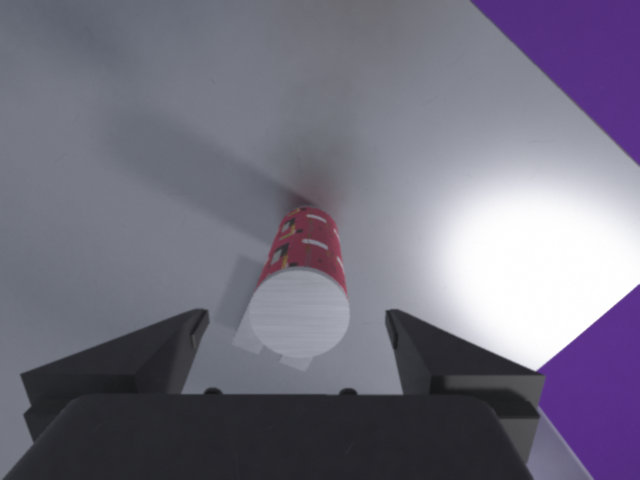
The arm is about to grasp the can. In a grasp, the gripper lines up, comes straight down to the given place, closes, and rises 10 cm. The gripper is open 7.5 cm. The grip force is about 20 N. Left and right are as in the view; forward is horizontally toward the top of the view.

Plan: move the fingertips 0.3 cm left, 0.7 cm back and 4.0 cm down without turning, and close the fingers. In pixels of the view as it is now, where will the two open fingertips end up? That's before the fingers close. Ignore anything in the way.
(226, 287) and (365, 287)

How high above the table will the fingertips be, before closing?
12.5 cm

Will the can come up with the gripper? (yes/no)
yes

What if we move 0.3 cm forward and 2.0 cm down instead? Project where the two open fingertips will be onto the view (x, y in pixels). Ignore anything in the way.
(220, 287) and (377, 288)

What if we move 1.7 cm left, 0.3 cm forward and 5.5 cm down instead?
(207, 259) and (338, 259)

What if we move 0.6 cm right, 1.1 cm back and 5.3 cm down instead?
(248, 283) and (377, 284)

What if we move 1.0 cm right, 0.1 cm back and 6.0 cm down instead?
(257, 262) and (385, 263)

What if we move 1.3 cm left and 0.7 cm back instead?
(182, 329) and (355, 329)

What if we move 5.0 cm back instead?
(220, 407) and (378, 408)

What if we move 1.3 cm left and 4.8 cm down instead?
(211, 269) and (346, 269)

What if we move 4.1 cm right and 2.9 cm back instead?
(306, 371) and (471, 372)
